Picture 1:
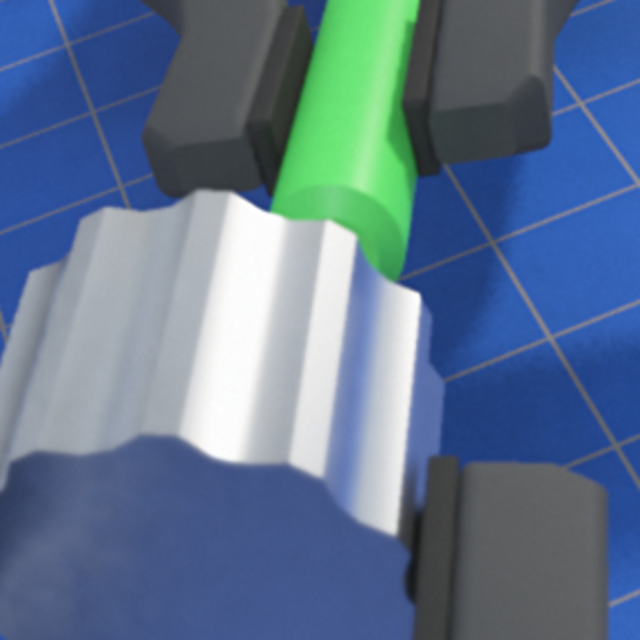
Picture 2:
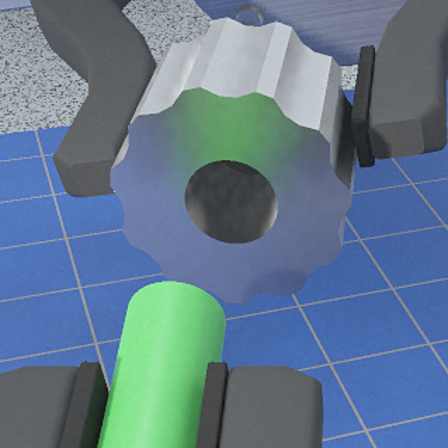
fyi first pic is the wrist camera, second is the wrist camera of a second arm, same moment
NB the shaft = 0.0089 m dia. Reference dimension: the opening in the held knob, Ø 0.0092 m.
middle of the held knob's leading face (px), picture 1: (235, 360)
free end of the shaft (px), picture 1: (332, 259)
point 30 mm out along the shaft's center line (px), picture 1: (268, 569)
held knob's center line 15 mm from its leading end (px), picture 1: (197, 561)
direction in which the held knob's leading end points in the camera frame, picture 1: [0.00, -0.79, 0.61]
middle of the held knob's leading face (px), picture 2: (231, 203)
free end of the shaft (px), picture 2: (179, 306)
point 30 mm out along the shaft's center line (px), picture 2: (212, 116)
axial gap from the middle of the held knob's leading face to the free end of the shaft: 12.9 mm
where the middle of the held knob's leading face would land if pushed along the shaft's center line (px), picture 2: (218, 293)
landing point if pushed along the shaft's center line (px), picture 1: (266, 244)
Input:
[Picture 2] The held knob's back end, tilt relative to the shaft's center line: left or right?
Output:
right
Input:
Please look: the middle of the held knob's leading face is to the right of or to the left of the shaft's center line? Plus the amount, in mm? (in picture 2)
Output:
right, 3.3 mm
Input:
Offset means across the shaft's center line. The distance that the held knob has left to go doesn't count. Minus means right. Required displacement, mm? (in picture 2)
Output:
3.3 mm
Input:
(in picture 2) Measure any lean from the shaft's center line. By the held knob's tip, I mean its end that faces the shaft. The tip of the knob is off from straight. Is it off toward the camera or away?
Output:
toward
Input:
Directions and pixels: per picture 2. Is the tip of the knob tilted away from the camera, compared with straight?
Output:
No
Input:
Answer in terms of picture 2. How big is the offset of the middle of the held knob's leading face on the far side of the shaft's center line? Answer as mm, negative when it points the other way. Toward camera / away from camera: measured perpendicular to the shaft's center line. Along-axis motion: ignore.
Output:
-2.5
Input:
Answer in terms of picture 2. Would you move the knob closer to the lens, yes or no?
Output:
No
